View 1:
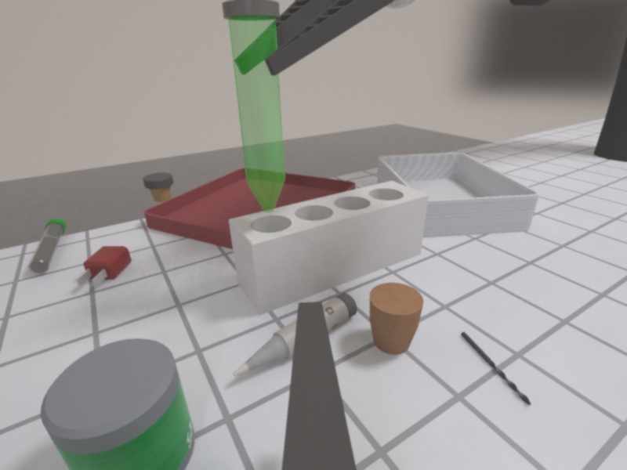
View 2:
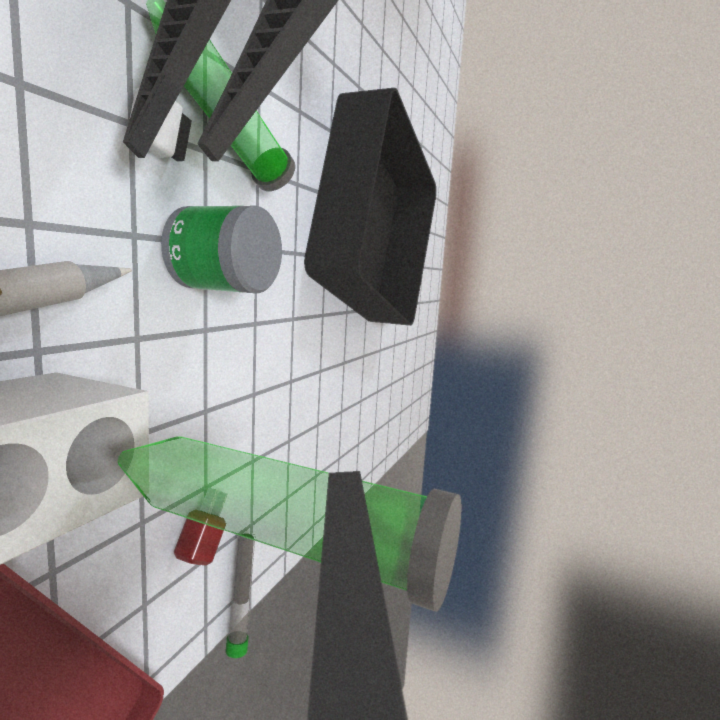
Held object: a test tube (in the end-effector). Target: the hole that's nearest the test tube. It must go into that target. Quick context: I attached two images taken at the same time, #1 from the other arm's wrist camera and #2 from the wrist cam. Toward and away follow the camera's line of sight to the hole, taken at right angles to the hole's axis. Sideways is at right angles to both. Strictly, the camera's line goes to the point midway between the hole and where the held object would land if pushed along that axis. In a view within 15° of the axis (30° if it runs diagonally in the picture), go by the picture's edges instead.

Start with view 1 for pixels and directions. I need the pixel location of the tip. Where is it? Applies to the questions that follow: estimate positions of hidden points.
(268, 211)

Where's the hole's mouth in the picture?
(271, 223)

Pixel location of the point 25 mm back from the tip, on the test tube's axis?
(265, 175)

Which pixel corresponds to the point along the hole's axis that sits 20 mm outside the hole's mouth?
(268, 196)

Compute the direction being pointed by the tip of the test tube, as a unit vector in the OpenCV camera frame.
[0.02, 0.89, 0.46]

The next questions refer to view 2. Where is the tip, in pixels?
(124, 458)

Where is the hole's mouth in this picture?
(102, 455)

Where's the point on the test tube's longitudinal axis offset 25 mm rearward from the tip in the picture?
(178, 474)

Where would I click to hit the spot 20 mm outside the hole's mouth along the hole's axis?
(143, 467)

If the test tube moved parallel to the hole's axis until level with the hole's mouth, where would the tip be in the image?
(105, 453)

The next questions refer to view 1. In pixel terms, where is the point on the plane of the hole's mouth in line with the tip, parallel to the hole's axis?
(269, 224)

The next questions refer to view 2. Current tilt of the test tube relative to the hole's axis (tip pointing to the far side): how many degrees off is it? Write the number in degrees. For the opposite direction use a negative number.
0

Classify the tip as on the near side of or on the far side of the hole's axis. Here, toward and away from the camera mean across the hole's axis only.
far side

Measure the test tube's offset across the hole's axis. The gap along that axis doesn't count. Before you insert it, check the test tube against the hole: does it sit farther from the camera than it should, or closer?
Farther
